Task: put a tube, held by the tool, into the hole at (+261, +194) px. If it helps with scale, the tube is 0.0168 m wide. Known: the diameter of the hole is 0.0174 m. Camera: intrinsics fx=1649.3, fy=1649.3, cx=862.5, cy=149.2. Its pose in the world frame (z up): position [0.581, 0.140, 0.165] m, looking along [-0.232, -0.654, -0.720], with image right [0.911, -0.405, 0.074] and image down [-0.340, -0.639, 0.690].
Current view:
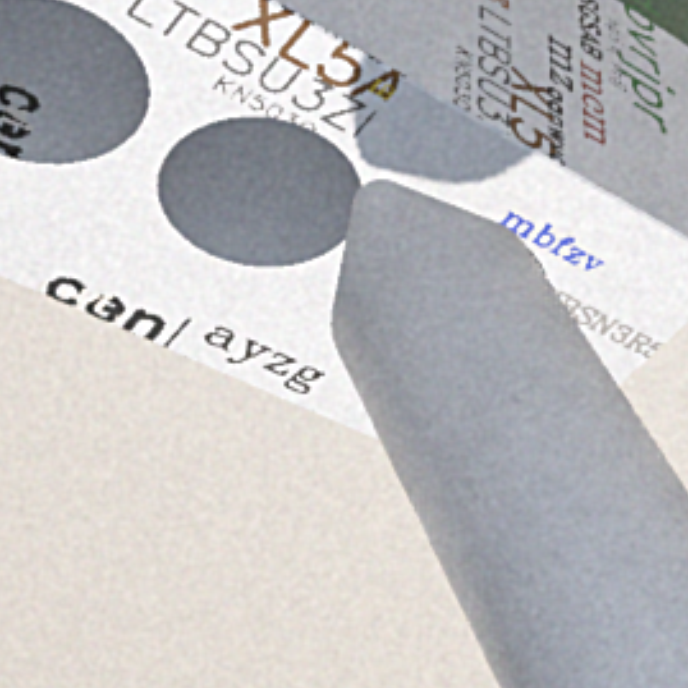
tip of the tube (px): [377, 199]
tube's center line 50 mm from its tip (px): [613, 614]
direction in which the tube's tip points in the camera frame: [-0.51, -0.53, 0.68]
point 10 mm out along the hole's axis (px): [247, 270]
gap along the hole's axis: 0.0051 m
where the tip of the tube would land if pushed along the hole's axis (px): [381, 162]
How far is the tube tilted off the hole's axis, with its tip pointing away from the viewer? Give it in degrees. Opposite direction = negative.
7
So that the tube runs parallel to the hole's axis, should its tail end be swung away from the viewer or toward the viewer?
away
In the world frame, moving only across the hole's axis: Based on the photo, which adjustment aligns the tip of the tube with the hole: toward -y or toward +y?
+y
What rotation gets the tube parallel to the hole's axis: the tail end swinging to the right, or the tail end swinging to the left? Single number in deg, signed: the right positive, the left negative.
-20
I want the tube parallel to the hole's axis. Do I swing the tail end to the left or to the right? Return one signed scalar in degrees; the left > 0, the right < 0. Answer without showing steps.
20
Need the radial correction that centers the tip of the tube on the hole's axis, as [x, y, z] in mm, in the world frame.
[-10.6, 2.5, 1.2]
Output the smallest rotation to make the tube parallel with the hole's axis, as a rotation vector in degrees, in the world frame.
[-8, -20, 2]
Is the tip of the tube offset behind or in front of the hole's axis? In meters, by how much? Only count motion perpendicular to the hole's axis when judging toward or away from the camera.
in front, 0.0053 m
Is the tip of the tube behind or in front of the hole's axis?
in front
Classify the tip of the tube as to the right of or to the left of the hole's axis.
right
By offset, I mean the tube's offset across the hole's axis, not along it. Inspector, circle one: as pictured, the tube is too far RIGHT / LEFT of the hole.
Right
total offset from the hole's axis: 0.0110 m
